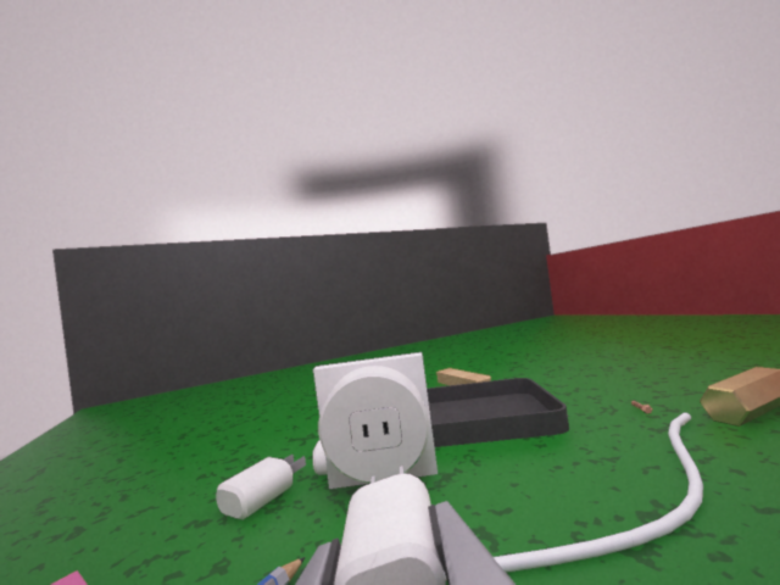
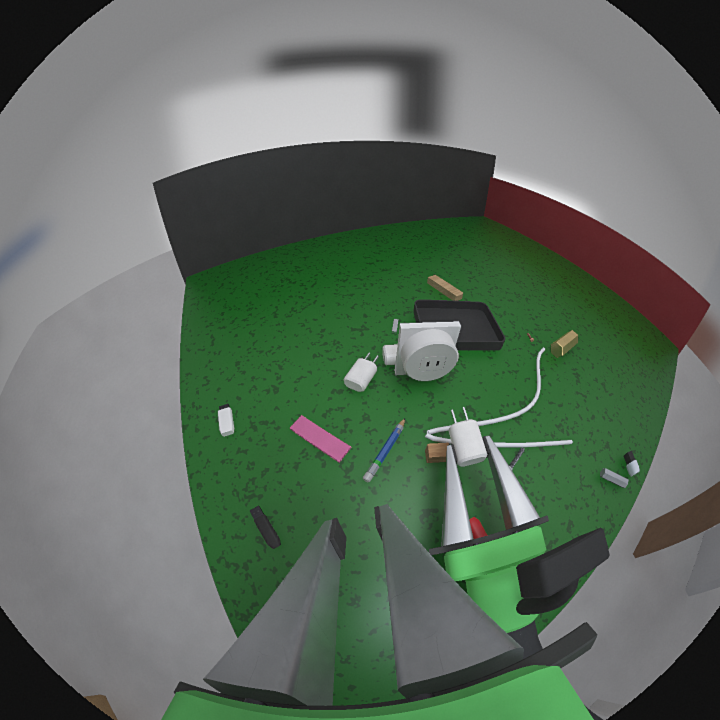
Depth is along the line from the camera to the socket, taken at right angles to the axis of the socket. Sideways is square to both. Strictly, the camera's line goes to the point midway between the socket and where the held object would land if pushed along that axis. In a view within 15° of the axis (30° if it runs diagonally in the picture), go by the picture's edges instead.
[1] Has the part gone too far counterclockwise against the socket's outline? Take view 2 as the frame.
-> Yes

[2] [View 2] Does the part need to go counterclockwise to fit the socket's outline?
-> No

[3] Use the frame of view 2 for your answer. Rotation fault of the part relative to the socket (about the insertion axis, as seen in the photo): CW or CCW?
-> CCW

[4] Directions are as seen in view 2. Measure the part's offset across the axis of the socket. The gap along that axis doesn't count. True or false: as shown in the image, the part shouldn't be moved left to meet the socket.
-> False
